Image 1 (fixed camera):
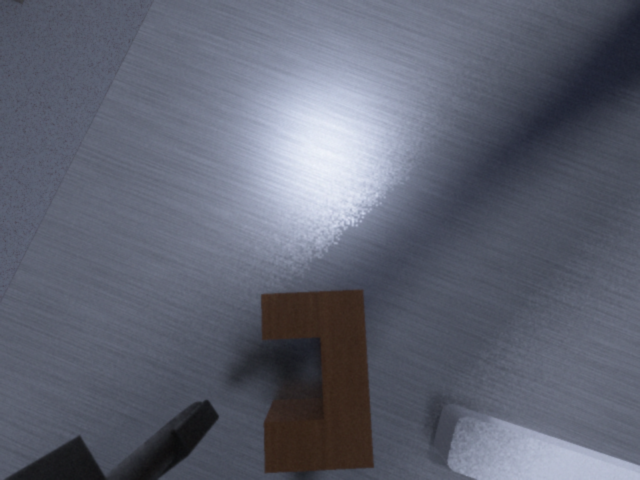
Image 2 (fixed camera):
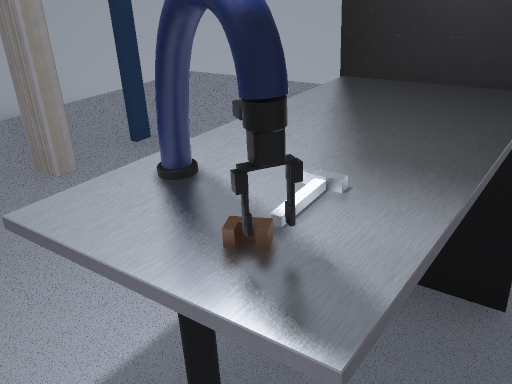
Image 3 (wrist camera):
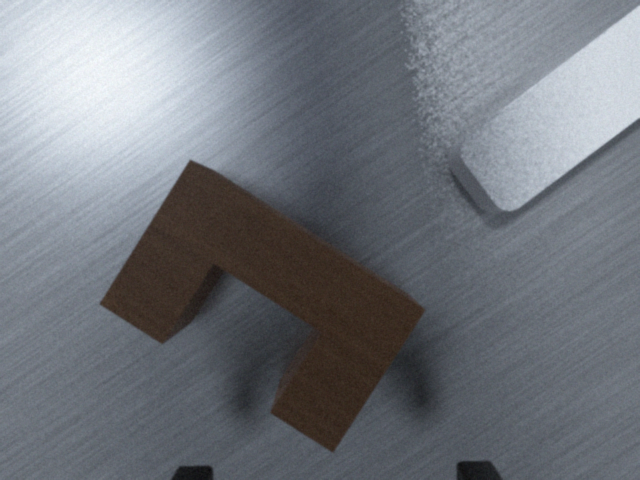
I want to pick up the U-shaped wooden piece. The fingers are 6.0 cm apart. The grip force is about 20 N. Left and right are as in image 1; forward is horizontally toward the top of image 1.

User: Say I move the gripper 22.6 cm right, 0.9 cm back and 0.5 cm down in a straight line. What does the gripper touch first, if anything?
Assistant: Nothing
